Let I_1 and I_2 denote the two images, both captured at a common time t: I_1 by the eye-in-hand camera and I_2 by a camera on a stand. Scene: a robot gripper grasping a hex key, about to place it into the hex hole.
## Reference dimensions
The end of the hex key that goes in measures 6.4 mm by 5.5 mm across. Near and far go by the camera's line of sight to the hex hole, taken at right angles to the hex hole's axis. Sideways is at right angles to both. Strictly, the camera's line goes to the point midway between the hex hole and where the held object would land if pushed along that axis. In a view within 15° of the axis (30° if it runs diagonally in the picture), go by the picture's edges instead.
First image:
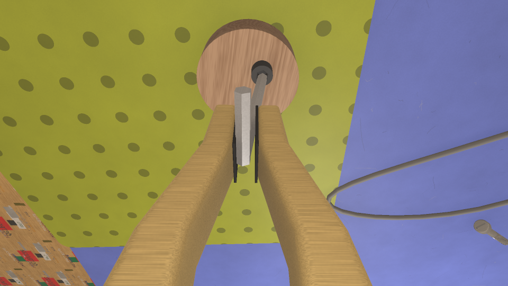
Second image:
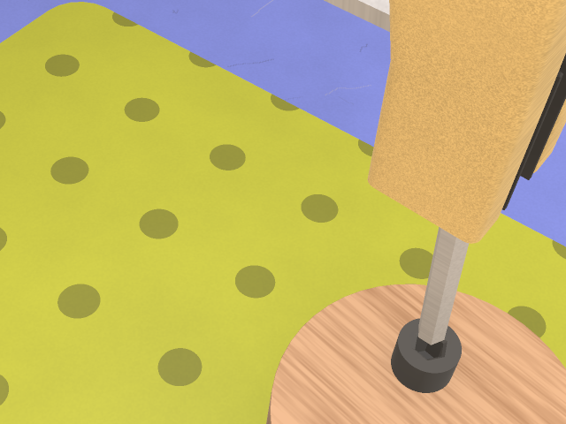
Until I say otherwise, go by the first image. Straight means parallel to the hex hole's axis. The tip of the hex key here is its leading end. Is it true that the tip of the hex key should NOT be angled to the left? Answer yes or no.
no
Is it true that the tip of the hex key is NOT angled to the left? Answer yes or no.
yes
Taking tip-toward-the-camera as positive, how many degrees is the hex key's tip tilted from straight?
-3 degrees
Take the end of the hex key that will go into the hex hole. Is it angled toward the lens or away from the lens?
Away from the lens
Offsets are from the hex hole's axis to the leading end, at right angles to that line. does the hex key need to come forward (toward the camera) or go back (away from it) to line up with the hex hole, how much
back, 0.7 mm
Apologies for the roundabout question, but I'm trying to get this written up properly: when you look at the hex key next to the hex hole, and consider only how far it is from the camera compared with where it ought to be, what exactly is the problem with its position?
It's too close to the camera
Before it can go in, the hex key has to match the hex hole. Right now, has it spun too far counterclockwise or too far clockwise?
counterclockwise
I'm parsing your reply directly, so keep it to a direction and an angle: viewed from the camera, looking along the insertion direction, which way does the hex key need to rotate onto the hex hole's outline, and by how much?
clockwise 8°
